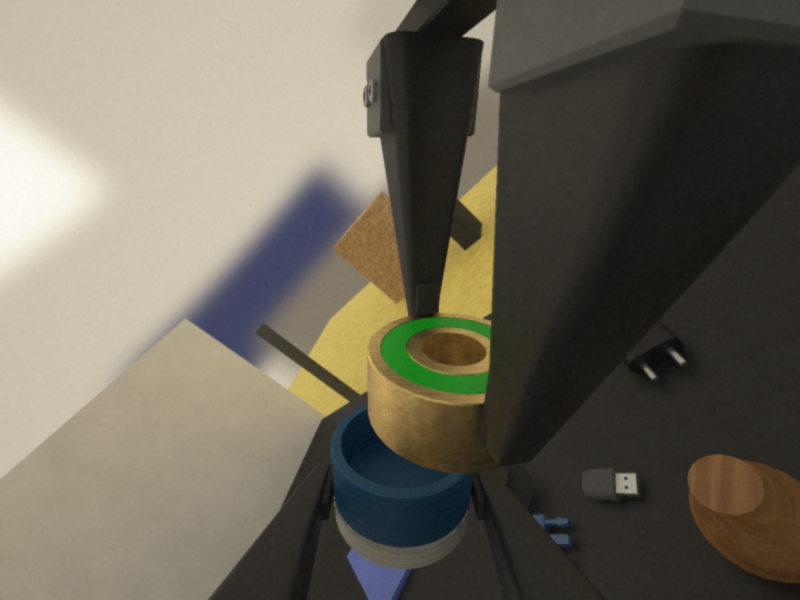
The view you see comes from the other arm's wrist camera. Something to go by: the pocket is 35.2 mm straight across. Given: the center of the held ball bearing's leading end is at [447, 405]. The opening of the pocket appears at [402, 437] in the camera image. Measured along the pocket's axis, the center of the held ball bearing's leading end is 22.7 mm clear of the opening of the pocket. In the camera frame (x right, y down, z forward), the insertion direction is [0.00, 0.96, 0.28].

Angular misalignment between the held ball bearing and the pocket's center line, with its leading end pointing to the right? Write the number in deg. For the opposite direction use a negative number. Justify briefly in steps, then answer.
Leading end at [447, 405]
10 mm back along its center line: [451, 366]
If it were straight, that would be at [449, 364]
The difference has a component of 1.3 px to the right
At about 4.86 px/mm, that's 1.3 / 4.86 = 0.3 mm
Its tail end leans asin(0.3 / 10) = 2° that way, so its leading end points to the left
Answer: -2
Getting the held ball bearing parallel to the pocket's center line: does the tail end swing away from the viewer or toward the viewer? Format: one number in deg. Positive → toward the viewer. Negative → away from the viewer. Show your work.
If it were straight, the held ball bearing would be seen about 56° from end-on
It's seen about 51° from end-on
Its tail end leans 56 - 51 = 5° toward the viewer, so its leading end points away from the viewer
Answer: -5
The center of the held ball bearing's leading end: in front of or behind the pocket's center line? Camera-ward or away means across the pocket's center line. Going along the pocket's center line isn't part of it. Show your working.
Leading end at [447, 405], pocket at [402, 437]
Gap along the axis ≈ 22.7 mm
Pushed straight in, it lands at [443, 488]
Its miss has a component of 47.6 px toward the viewer
Scale that way ≈ 2.84 px/mm
Offset = 47.6 / 2.84 = 16.8 mm
Answer: In front
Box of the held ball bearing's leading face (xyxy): [368, 362, 532, 472]
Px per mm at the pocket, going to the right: 3.5
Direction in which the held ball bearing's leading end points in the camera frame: [-0.02, 0.93, 0.37]
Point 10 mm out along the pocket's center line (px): [402, 407]
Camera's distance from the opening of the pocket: 10.6 cm
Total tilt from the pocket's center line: 5 degrees
